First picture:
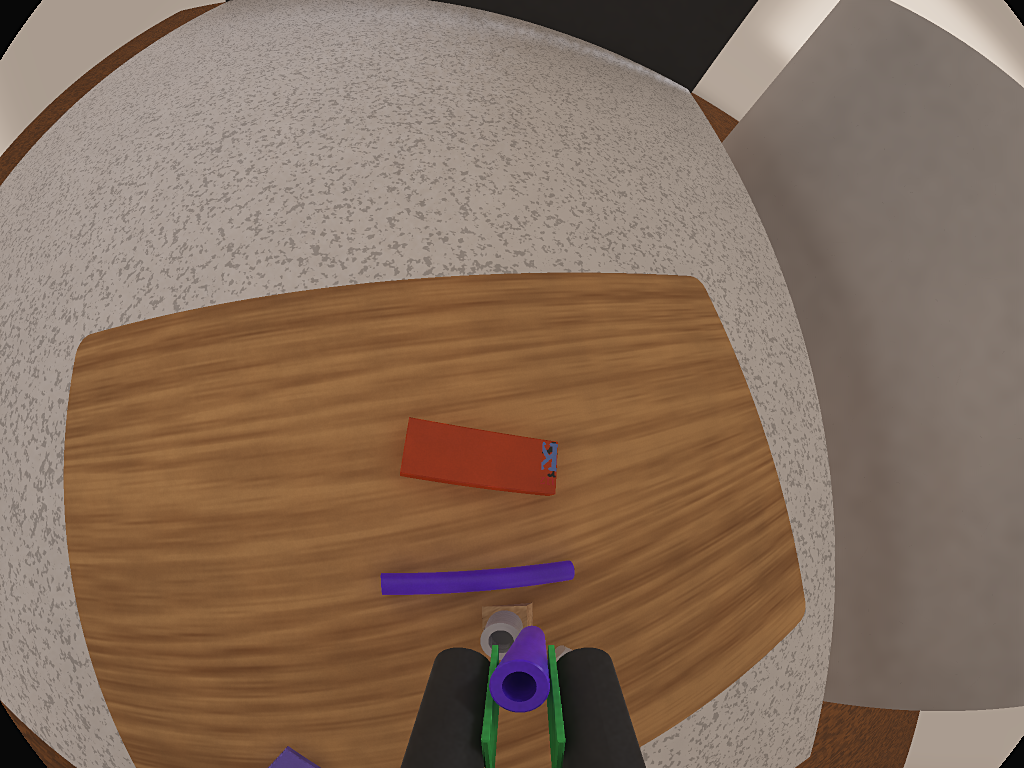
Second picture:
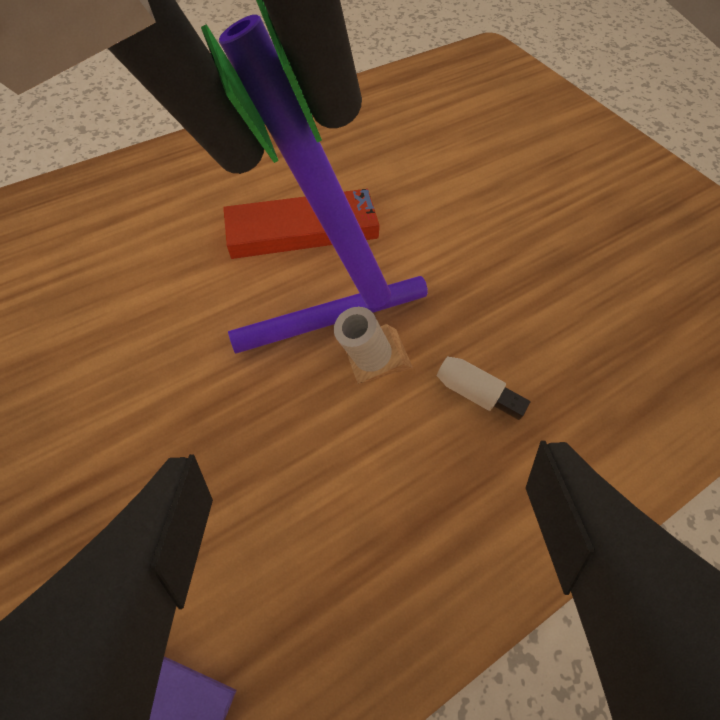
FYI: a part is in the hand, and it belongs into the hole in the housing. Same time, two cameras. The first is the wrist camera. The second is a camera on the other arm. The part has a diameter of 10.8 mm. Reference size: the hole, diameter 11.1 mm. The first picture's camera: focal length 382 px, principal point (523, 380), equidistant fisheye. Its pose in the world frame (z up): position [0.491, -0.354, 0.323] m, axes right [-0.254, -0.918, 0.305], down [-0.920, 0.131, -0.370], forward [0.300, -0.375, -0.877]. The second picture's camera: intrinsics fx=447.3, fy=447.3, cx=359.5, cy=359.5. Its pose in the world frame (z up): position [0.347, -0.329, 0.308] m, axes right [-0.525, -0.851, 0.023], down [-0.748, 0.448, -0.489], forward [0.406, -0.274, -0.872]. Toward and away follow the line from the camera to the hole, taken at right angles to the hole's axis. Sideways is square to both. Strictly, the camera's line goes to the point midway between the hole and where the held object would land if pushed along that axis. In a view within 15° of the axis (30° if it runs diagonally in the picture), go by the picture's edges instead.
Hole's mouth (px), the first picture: (501, 641)
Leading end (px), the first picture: (531, 637)
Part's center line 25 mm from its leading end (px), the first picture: (530, 644)
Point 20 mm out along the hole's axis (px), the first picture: (497, 655)
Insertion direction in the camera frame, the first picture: [0.01, 0.38, 0.93]
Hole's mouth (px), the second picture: (354, 326)
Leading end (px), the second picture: (377, 297)
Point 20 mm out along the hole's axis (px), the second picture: (338, 301)
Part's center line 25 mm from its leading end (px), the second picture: (354, 251)
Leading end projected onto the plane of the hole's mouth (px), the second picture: (381, 305)
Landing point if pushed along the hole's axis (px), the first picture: (531, 633)
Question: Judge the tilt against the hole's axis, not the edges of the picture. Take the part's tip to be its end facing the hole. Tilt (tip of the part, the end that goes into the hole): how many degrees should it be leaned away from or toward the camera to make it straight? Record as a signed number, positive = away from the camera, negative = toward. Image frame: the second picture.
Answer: 11°
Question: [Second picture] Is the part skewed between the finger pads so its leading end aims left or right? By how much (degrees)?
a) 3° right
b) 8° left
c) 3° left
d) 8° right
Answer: a
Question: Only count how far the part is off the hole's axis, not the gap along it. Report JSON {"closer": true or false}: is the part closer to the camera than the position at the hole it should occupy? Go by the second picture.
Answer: {"closer": false}
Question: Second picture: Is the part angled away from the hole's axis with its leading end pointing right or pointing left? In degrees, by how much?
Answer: 0°
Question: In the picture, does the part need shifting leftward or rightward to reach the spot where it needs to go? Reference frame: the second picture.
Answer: It needs shifting leftward.
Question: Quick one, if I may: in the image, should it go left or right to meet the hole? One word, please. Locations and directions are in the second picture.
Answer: left
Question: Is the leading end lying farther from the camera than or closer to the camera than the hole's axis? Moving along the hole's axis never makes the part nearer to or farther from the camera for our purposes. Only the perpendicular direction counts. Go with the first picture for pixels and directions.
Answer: Closer
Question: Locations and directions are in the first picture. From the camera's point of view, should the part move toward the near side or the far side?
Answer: Toward the far side.
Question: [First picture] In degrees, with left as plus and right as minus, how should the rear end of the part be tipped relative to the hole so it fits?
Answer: -3°
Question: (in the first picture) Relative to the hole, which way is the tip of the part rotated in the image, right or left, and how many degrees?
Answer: Right, 3 degrees
